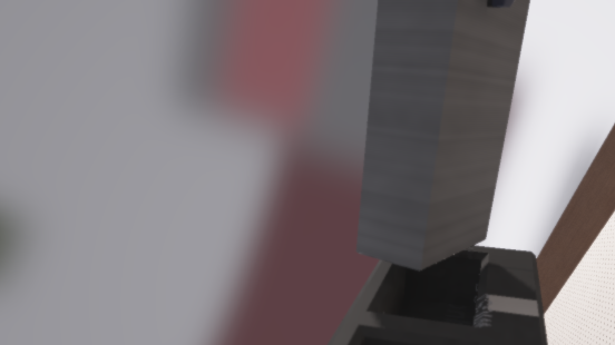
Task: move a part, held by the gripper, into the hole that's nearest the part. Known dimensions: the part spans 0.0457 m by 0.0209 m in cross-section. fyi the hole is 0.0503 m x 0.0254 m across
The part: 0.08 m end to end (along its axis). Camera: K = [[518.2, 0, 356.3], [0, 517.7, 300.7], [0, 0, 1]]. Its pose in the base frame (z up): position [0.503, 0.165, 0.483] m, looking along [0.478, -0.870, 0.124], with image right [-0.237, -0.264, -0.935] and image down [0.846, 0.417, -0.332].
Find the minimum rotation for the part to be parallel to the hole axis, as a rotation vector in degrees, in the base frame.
[-1, 2, -4]

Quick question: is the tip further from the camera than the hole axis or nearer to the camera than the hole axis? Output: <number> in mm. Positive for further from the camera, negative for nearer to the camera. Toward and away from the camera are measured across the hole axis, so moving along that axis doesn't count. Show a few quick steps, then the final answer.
Tip at (425, 246), hole at (435, 278)
Gap along the axis ≈ 6.4 mm
Pushed straight in, it lands at (424, 265)
Its miss has a component of 11.5 px further from the camera
Scale that way ≈ 1.24 px/mm
Offset = 11.5 / 1.24 = 9.3 mm
Final answer: 9.3

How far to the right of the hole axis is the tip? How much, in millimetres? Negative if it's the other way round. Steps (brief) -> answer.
Tip at (425, 246), hole at (435, 278)
Gap along the axis ≈ 6.4 mm
Pushed straight in, it lands at (424, 265)
Its miss has a component of 12.5 px to the left
Scale that way ≈ 3.3 px/mm
Offset = 12.5 / 3.3 = 3.8 mm
Final answer: -3.8

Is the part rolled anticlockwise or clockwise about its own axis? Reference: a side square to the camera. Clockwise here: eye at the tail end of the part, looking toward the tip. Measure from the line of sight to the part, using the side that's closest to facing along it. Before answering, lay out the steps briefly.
Across its tip, its midline runs from (398, 239) to (455, 254)
Square to the camera, that would run from (394, 242) to (458, 250)
So it's rolled about 26° clockwise
Final answer: clockwise

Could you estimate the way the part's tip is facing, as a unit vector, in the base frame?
[0.98, 0.07, -0.18]

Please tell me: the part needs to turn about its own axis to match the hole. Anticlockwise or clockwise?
anticlockwise

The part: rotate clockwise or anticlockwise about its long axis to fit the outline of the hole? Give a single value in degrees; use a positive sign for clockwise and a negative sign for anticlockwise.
-21

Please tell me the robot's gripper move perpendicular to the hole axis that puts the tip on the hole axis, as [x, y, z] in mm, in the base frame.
[-1.1, 8.8, -4.6]

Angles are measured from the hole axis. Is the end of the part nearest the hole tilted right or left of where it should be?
left

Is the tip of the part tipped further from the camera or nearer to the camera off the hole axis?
nearer

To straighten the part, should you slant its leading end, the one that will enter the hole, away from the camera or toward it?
away
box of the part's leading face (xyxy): [358, 228, 483, 271]
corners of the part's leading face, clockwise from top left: (358, 253), (430, 228), (483, 240), (419, 271)
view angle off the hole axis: 67°
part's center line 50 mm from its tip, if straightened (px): (441, 69)
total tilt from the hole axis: 5°
